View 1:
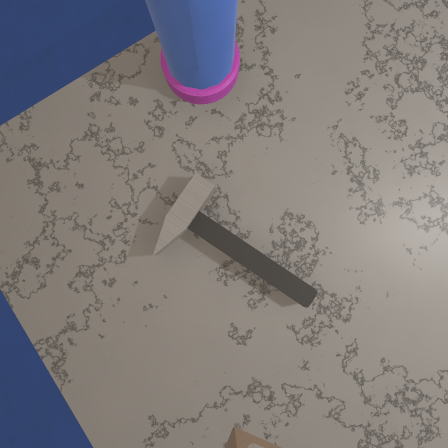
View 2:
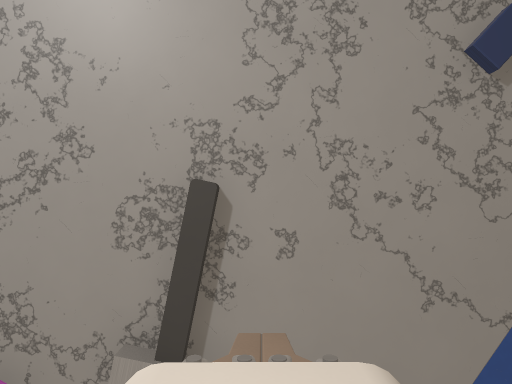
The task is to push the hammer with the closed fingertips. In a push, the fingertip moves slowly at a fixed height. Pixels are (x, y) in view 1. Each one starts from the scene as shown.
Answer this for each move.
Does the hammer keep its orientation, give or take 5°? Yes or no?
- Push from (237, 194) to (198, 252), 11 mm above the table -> No
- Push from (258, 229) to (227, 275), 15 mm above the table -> No
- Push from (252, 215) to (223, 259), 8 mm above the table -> No
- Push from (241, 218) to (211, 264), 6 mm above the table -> No
